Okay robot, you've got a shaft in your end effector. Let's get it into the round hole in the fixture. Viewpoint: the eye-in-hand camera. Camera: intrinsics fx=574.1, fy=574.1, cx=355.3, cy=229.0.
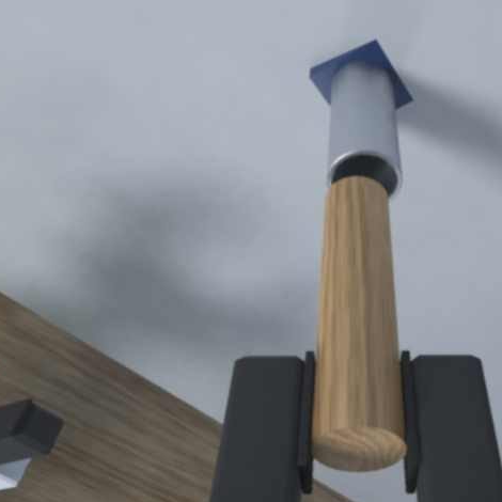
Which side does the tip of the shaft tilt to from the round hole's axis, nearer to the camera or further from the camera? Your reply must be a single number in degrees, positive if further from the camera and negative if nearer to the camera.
0
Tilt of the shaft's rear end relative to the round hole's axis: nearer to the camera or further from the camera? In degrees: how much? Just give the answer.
0 degrees
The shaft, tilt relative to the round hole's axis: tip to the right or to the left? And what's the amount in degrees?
0 degrees
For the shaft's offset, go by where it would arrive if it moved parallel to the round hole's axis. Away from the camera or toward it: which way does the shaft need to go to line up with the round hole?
toward
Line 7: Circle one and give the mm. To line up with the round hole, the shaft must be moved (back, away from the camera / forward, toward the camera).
Forward, toward the camera, 1.9 mm
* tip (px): (356, 201)
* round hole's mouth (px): (364, 181)
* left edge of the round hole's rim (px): (333, 182)
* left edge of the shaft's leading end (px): (324, 202)
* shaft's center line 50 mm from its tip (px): (357, 364)
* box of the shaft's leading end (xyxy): [324, 176, 388, 225]
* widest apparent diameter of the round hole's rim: 63 px
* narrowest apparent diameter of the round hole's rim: 50 px
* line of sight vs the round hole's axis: 38 degrees
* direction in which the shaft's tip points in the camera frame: [0.00, -0.67, 0.74]
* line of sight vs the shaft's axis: 40 degrees
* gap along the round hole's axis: 6.0 mm
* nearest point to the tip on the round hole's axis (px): (364, 196)
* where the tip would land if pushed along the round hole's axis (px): (356, 187)
